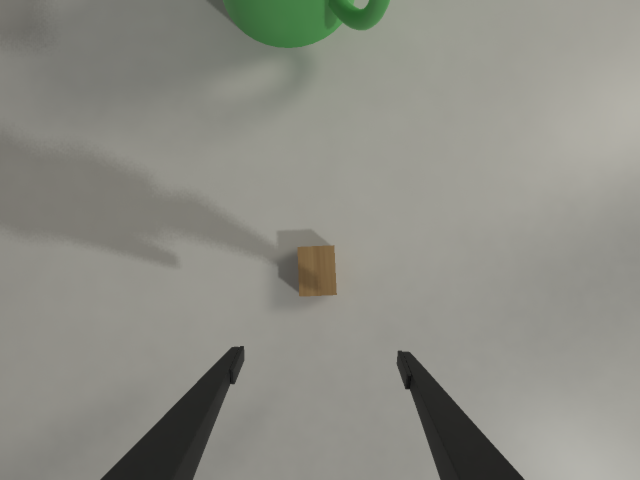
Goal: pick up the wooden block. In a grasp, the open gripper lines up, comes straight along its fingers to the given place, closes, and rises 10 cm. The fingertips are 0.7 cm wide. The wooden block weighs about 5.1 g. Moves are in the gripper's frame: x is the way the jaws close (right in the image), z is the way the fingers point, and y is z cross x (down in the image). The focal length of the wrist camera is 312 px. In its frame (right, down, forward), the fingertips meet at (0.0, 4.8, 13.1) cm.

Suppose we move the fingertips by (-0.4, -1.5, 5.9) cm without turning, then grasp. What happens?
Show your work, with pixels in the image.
Open fingertips: (262, 270) and (370, 273)
Their height above the table: 0.4 cm
Way in: clear.
The fingers overlap it by 1.3 cm from their tips.
Width at the pads: 2.0 cm
Once gripped, the pads press on it head-on.
Weight: about 5.1 g
Center of mass: (317, 270)
The pads can hold that.
Answer: It's held firmly, and lifts cleanly.
